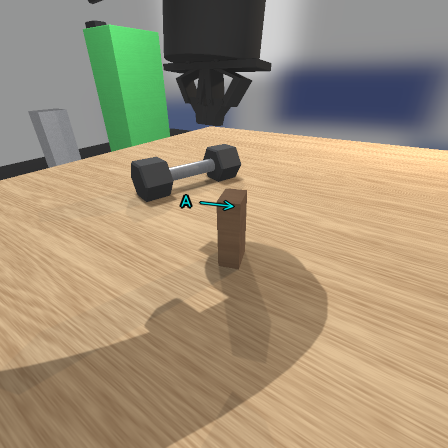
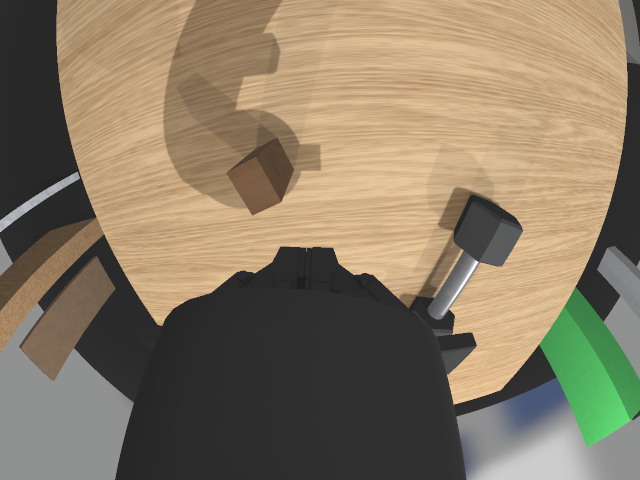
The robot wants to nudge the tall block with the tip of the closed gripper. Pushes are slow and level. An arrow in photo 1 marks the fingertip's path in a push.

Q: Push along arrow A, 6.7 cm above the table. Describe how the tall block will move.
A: It starts to tip over.
